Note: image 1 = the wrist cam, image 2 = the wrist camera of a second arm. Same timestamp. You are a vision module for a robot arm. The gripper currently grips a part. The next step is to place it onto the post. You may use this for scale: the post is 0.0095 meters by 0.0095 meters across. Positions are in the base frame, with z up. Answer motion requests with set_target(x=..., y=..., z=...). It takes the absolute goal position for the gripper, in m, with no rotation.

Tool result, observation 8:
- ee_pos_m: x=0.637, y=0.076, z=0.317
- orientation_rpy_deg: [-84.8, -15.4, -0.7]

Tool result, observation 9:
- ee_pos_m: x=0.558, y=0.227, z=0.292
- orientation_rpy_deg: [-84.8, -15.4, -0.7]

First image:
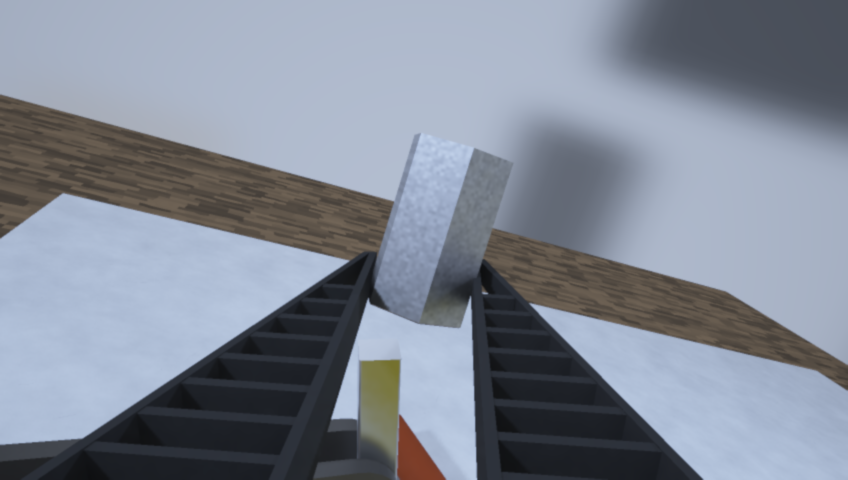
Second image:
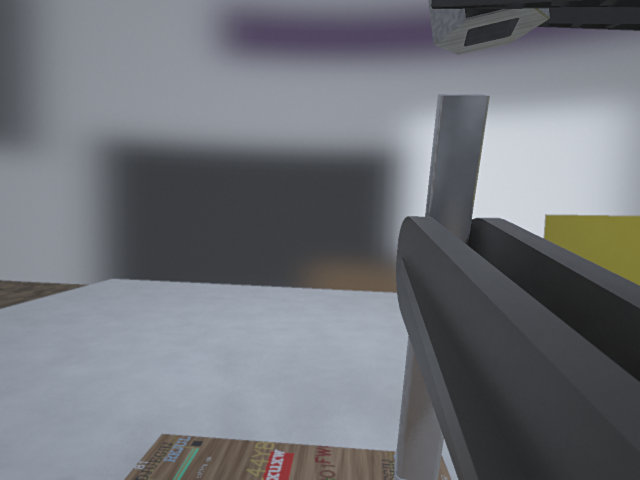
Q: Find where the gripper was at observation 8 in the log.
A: x=0.637, y=0.076, z=0.317
